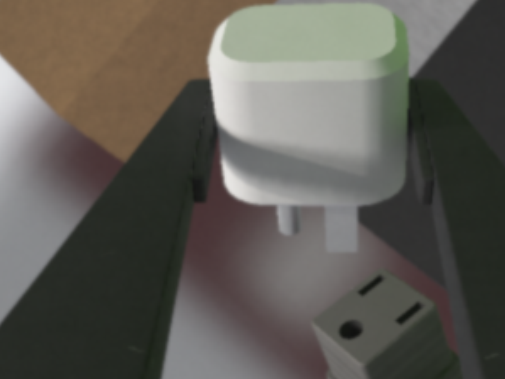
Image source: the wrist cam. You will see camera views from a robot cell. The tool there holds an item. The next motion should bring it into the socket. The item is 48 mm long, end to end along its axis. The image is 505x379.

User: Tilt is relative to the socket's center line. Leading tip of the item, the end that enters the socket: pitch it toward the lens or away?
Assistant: Toward the lens
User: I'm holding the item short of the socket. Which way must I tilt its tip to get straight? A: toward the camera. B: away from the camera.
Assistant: A
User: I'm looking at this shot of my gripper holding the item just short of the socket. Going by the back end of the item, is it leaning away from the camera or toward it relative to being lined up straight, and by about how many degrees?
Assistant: Toward the camera, 6°
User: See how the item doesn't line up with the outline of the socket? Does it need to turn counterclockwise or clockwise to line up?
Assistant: counterclockwise
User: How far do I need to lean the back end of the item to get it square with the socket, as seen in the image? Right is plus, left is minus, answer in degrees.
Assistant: -13°
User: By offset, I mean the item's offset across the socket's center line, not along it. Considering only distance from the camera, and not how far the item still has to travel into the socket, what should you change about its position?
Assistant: Move it closer to the camera
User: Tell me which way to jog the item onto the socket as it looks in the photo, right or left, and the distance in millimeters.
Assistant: Right, 5 millimeters
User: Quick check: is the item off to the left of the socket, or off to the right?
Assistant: It's off to the left.
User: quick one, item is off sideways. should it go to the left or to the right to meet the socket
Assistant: to the right
